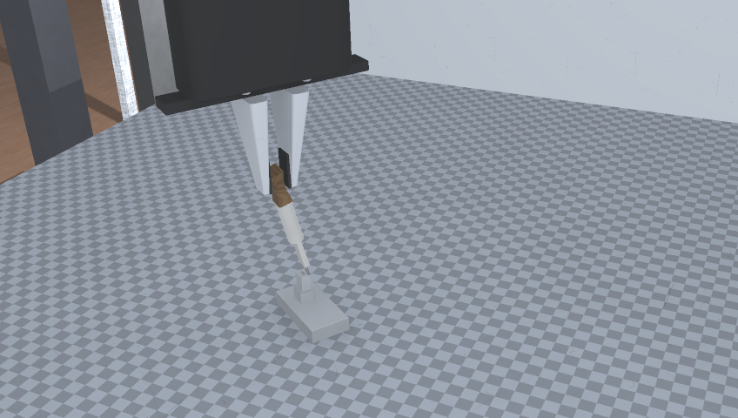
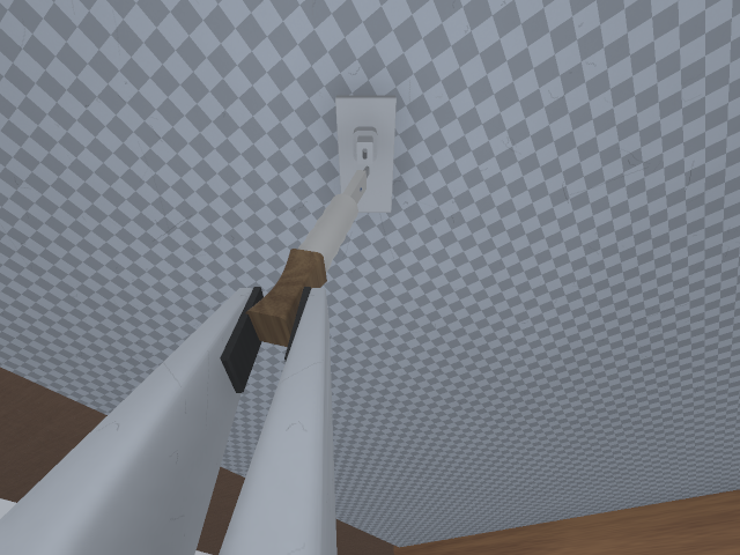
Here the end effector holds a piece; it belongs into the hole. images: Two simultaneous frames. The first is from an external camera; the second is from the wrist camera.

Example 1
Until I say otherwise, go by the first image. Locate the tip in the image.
x=308, y=274

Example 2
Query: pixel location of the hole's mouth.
x=302, y=273

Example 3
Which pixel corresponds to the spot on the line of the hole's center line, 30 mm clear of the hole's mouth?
x=299, y=231

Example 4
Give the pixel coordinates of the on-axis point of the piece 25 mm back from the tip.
x=298, y=245

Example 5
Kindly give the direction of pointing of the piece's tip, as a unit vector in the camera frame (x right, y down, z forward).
[0.19, 0.74, 0.65]

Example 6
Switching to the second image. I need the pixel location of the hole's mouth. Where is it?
x=364, y=153

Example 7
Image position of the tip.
x=368, y=169

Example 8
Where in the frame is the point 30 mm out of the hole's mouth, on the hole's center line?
x=363, y=180

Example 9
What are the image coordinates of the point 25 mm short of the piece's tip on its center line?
x=350, y=199

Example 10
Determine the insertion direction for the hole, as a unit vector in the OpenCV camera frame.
[0.00, -0.60, 0.80]

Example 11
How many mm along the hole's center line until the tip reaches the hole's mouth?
1 mm

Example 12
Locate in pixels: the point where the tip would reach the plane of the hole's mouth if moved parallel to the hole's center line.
x=368, y=167

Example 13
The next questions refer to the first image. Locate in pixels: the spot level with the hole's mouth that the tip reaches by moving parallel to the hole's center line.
x=308, y=276

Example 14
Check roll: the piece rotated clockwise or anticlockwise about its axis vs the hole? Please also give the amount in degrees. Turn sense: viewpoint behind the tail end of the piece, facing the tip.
Hard to tell from this view: somewhere between 21 deg clockwise and 7 deg anticlockwise. A closer look or another angle would help.

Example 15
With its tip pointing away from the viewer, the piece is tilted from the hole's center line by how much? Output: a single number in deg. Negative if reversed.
12

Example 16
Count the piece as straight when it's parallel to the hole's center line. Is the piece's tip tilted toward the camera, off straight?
No.

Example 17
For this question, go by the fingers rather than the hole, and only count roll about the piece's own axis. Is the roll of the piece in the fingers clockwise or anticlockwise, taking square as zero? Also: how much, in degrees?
Can't tell exactly from this view: somewhere between 21 deg clockwise and 6 deg anticlockwise. A closer look or another angle would help.

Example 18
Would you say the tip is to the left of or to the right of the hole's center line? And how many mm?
3 mm right

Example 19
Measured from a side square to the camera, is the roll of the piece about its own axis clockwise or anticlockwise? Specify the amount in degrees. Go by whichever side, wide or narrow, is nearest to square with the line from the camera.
Hard to tell from this view: probably between 7 deg clockwise and 63 deg anticlockwise. I'd look again from closer, or from another side.

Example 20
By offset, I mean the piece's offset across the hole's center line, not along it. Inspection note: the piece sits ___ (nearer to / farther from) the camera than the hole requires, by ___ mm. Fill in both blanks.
Nearer to, 4 mm

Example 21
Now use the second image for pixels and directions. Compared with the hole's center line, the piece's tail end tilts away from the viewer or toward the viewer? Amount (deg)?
7 deg away

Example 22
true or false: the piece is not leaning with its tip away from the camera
true

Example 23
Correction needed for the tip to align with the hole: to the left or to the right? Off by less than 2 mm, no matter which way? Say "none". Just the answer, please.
none

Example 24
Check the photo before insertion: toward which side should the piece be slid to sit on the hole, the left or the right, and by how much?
The left, 2 mm

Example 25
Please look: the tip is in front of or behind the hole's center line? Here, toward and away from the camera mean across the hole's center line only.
Behind

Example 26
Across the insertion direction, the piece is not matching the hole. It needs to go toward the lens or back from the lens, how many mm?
Toward the lens, 5 mm.
